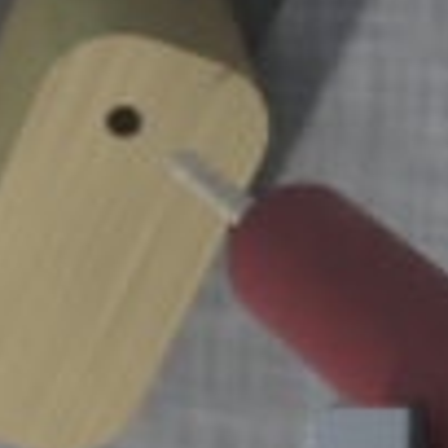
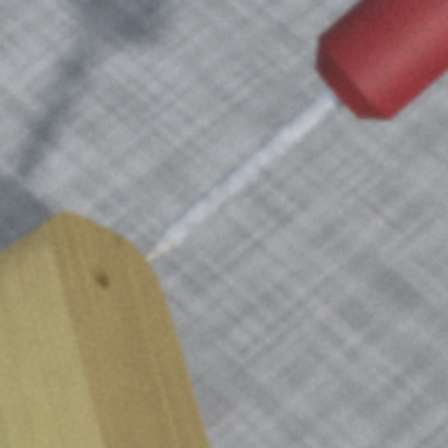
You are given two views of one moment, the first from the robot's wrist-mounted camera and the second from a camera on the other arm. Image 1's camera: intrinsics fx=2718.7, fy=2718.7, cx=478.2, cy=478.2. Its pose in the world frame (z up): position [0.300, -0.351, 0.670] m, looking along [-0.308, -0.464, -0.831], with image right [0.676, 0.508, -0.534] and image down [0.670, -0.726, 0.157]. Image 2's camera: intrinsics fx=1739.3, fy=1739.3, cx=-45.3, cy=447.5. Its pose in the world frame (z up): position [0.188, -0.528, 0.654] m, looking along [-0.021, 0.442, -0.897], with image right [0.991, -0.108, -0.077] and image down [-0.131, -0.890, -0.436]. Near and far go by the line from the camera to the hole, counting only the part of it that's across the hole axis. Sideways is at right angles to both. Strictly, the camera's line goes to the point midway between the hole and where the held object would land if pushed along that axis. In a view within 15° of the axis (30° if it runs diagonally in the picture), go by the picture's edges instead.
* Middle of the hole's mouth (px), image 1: (124, 121)
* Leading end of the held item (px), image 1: (170, 150)
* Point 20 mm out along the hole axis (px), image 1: (156, 253)
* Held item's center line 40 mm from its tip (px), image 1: (383, 326)
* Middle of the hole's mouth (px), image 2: (100, 275)
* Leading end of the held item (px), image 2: (146, 259)
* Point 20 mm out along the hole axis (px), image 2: (266, 166)
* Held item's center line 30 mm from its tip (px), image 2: (393, 44)
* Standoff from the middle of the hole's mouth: 4 mm
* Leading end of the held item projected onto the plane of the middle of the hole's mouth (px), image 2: (117, 278)
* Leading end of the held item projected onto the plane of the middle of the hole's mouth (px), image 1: (164, 127)

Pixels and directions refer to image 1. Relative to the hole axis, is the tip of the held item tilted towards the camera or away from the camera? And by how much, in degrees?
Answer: Away, 8°

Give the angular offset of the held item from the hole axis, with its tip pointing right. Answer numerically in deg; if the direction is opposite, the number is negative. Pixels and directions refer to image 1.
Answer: -14

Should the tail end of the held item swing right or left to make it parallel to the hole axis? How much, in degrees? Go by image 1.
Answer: Left, 14°

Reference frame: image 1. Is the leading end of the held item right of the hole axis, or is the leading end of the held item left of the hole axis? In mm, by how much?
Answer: Right, 3 mm

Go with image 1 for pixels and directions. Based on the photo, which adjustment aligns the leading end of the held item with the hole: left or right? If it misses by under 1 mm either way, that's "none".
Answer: Left

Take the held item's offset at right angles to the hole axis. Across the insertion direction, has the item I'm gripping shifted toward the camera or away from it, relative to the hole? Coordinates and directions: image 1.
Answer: It has shifted away from the camera.

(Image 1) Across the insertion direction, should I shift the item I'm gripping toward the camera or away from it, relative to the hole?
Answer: I should shift it toward the camera.
